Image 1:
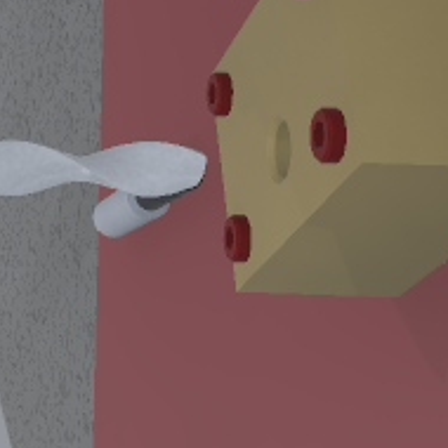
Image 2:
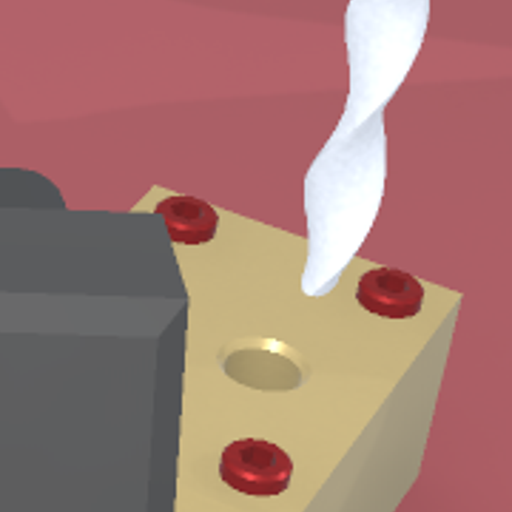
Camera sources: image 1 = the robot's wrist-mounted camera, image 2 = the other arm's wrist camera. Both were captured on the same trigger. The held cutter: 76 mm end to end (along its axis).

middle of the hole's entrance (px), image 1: (278,149)
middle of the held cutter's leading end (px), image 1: (198,169)
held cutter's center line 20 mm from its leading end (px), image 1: (35,168)
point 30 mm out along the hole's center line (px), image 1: (36,141)
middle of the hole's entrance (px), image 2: (264,364)
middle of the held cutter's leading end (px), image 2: (320,277)
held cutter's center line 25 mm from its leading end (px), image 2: (382,34)
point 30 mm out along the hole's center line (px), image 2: (323,77)
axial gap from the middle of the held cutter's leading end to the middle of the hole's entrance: 10.4 mm
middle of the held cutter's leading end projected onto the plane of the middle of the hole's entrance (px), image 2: (299,373)
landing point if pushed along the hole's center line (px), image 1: (283,172)
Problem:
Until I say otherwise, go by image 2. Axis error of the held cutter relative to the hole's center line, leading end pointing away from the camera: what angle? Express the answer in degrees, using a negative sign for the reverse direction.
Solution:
0
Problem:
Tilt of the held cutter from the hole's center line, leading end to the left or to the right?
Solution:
left
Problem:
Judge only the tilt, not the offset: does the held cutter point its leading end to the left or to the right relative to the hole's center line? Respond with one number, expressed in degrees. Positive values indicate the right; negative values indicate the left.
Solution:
-2
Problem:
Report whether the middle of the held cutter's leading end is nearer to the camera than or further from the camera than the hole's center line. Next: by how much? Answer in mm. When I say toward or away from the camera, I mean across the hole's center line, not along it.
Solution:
nearer, 0.3 mm
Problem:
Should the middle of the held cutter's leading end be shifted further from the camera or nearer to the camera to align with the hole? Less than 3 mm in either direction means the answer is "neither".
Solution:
neither
